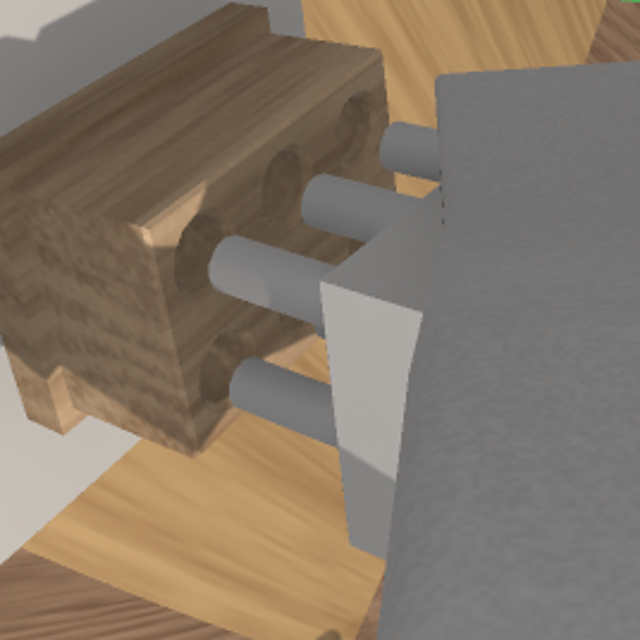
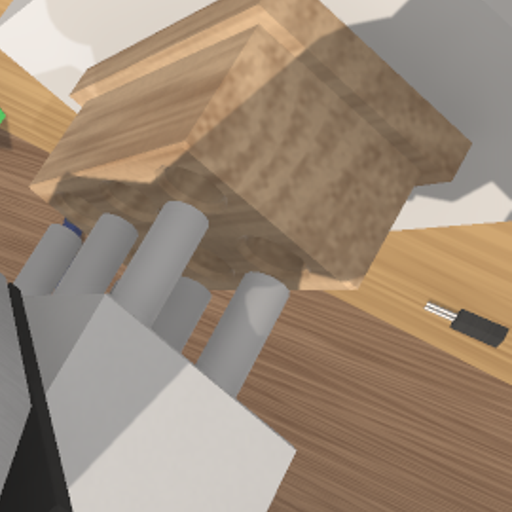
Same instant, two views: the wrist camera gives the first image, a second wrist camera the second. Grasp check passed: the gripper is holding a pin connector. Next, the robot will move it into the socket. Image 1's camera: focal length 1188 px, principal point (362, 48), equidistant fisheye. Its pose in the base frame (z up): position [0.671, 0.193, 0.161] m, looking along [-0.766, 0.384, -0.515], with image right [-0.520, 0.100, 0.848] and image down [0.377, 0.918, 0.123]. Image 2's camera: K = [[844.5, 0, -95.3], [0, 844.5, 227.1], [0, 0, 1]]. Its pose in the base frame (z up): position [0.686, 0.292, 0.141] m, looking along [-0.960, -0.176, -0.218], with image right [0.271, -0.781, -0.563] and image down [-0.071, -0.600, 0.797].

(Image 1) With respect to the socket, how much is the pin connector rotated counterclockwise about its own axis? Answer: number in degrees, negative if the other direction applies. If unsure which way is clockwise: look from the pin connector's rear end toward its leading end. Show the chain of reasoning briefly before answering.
Across its leading end, its midline runs from (315, 183) to (331, 329)
Matched to the socket, that would run from (313, 185) to (333, 327)
So it's rolled about 2° clockwise
=> -2
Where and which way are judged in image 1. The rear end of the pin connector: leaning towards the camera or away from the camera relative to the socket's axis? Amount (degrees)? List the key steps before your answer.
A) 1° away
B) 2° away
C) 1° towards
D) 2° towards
If it were straight, the pin connector would be seen about 59° from end-on
It's seen about 57° from end-on
Its rear end leans 59 - 57 = 2° towards the camera, so its leading end points away from the camera
=> D
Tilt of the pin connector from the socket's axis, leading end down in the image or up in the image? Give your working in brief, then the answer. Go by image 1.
Leading end at (324, 259)
10 mm back along its center line: (418, 287)
If it were straight, that would be at (421, 283)
The difference has a component of 4.2 px down in the image
At about 11.71 px/mm, that's 4.2 / 11.71 = 0.4 mm
Its rear end leans asin(0.4 / 10) = 2° that way, so its leading end points up in the image
=> up
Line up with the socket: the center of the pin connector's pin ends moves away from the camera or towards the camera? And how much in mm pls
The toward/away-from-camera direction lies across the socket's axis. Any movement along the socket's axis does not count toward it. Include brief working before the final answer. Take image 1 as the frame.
Image 1: leading end at (324, 259), socket at (296, 244)
Image 2: leading end at (156, 257), socket at (166, 232)
Let g be the gap along the axis, d the offset away from image 1's camera, and s the offset downward in image 1
s ≈ 0.6 mm
In image 1 it looks 2.7 mm out along the axis: 0.85 g + 0.53 d = 2.7
In image 2 it looks 0.5 mm across the axis (right is positive): -0.9 d - 0.44 s = 0.5
Solving: g = 3.7 mm, d = -0.8 mm
=> away, 0.8 mm
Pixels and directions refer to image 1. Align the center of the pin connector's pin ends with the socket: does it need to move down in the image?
no
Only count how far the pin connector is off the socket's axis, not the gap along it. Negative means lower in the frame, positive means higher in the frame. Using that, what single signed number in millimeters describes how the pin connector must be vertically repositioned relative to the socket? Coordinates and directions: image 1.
+0.6 mm
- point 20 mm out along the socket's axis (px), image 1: (493, 293)
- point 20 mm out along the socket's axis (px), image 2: (79, 373)
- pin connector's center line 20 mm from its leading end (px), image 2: (70, 403)
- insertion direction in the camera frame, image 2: [0.56, -0.80, 0.22]
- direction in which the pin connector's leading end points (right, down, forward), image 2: [0.55, -0.79, 0.27]
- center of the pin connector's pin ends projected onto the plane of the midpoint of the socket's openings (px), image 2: (172, 231)
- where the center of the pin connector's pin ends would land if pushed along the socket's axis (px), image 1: (290, 250)
